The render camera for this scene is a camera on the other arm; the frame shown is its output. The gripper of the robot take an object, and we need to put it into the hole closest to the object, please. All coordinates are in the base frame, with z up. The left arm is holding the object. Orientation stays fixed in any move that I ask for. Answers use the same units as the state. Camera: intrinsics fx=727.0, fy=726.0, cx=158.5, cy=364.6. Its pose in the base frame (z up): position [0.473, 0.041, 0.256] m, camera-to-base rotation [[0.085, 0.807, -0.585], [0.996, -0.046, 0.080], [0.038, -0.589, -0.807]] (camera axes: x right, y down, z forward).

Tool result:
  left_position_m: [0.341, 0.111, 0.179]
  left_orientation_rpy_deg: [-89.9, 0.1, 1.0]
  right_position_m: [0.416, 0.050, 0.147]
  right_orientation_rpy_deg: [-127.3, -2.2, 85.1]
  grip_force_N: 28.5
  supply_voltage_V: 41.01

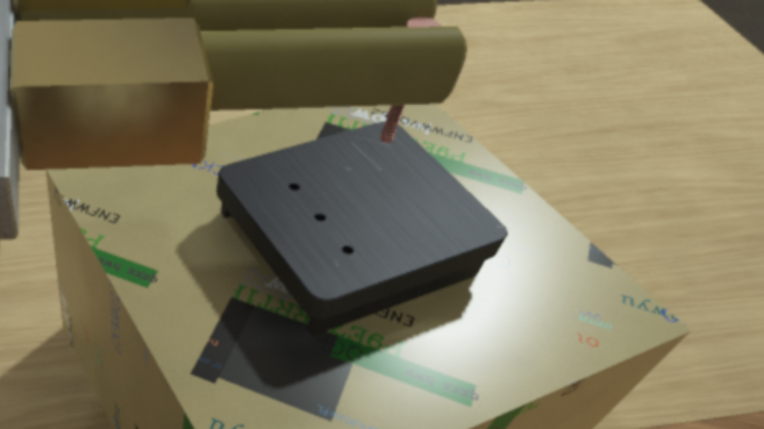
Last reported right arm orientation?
[-127.3, -2.2, 85.1]
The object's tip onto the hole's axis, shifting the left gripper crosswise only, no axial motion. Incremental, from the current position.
[0.000, 0.000, 0.000]
